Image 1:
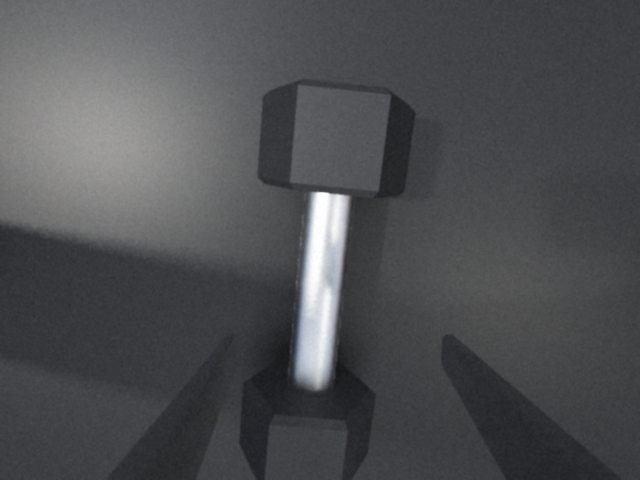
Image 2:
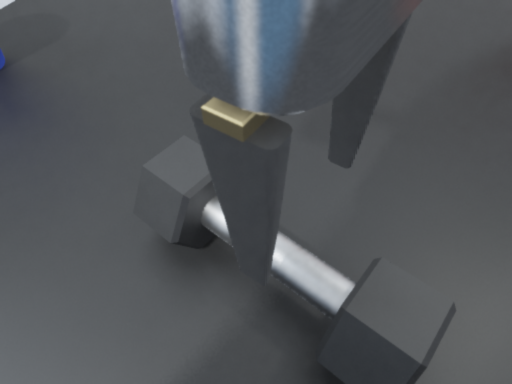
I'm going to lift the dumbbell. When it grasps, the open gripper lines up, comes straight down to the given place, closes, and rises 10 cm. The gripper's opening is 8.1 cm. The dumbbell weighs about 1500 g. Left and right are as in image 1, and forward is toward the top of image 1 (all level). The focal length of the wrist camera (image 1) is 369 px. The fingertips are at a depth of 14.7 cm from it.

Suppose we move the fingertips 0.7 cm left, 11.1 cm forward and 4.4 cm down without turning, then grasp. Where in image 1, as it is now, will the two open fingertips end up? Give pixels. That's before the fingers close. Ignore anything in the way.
[232, 77] and [408, 80]

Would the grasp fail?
Yes.
